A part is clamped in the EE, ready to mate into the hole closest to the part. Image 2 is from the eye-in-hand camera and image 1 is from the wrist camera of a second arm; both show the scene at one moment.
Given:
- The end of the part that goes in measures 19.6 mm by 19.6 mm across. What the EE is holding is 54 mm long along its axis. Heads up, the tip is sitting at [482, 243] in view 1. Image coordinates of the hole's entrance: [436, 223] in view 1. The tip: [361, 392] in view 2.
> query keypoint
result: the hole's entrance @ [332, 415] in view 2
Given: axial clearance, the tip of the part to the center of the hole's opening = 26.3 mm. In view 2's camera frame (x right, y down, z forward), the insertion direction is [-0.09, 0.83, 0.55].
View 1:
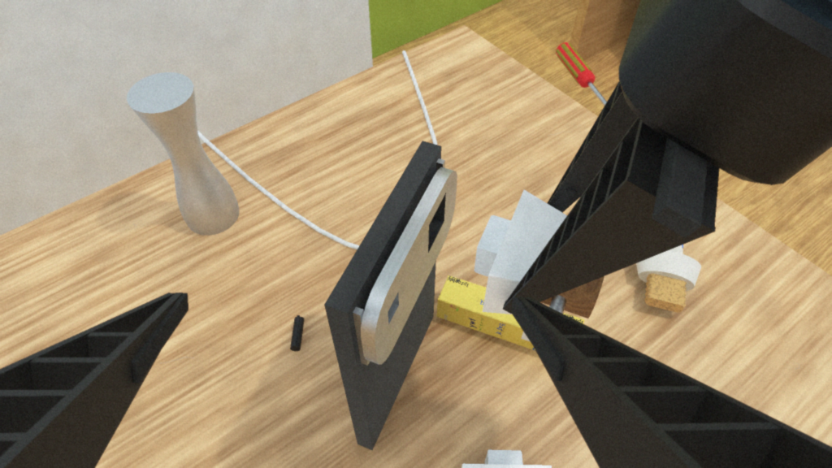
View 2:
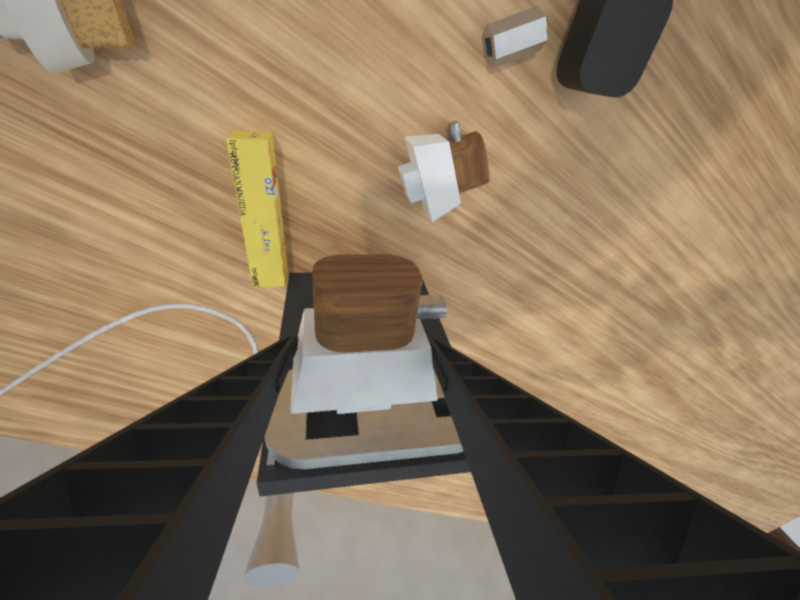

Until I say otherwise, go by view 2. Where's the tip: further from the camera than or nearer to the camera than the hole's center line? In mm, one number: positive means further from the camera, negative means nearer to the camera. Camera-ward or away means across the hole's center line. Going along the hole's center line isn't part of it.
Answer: -10.1
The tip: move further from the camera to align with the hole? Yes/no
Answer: yes
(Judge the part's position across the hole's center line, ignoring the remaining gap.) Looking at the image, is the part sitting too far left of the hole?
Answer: No
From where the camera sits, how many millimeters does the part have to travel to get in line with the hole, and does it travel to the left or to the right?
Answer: 12.0 mm, to the left
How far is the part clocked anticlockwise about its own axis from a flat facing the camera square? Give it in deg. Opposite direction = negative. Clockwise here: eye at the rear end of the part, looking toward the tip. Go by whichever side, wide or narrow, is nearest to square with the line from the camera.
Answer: +8.4
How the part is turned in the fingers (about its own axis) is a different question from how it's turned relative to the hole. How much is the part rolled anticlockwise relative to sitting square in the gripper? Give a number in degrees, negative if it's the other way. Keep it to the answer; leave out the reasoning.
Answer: +6.3
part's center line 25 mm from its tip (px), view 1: [535, 260]
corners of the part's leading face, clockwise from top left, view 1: [490, 215], [487, 240], [474, 270], [477, 246]
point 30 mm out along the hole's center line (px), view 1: [495, 241]
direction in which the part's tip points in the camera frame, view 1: [-0.92, -0.31, 0.24]
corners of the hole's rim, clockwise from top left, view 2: [307, 398], [355, 394], [359, 435], [305, 439]
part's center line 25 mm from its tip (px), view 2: [364, 343]
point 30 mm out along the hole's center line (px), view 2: [331, 367]
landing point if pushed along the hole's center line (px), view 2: [359, 434]
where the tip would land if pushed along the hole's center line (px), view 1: [428, 226]
